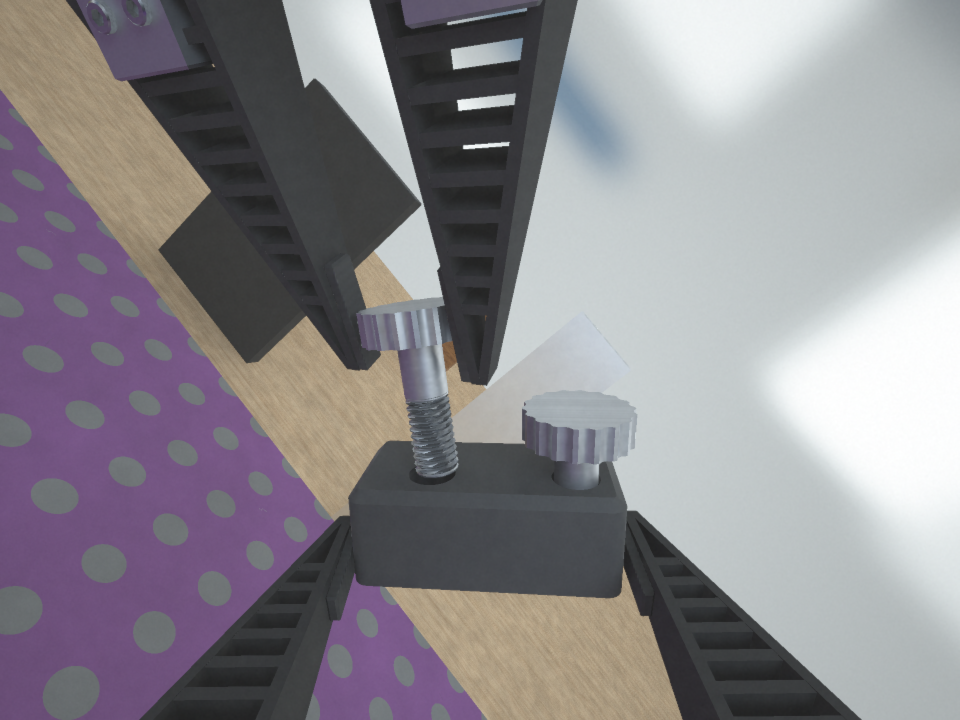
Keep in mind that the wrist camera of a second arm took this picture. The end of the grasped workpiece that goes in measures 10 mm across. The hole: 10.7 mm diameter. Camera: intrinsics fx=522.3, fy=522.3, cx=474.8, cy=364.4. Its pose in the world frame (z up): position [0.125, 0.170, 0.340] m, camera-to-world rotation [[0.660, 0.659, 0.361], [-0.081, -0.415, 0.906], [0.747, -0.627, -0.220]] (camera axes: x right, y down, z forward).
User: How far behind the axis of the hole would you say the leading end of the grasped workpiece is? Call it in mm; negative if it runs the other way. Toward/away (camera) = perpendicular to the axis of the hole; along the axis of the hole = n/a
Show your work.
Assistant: Tip at (437, 469), hole at (432, 473)
Gap along the axis ≈ 0.7 mm
Pushed straight in, it lands at (437, 471)
Its miss has a component of 1.1 px away from the viewer
Scale that way ≈ 2.05 px/mm
Offset = 1.1 / 2.05 = 0.5 mm
Final answer: 0.5

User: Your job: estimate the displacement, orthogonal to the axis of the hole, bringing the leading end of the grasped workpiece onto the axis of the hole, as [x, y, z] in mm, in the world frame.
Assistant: [-0.9, -0.6, -0.9]

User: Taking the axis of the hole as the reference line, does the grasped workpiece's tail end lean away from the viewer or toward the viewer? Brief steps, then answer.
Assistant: If it were straight, the grasped workpiece would be seen about 63° from end-on
It's seen about 67° from end-on
Its tail end leans 67 - 63 = 4° away from the viewer, so its tip points toward the viewer
Final answer: away

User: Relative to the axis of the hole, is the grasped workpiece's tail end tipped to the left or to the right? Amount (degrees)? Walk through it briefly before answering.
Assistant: Tip at (437, 469)
30 mm back along its center line: (418, 340)
If it were straight, that would be at (432, 341)
The difference has a component of 14.1 px to the left
At about 4.7 px/mm, that's 14.1 / 4.7 = 3.0 mm
Its tail end leans asin(3.0 / 30) = 6° that way, so its tip points to the right
Final answer: left, 6°

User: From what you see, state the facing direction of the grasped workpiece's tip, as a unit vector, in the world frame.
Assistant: [0.80, -0.21, -0.56]

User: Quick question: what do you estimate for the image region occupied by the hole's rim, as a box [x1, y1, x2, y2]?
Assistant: [408, 462, 455, 485]

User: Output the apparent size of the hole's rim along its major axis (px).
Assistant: 47 px

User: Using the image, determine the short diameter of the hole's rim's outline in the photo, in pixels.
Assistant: 22 px

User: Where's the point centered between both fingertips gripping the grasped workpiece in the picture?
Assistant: (419, 368)

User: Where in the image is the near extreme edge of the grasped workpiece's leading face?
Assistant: (438, 478)

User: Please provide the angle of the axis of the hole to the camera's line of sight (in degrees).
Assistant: 63°

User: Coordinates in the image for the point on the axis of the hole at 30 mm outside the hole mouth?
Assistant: (426, 345)

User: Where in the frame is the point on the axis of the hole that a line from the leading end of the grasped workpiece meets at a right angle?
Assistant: (432, 470)

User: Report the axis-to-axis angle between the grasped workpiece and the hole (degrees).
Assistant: 7°
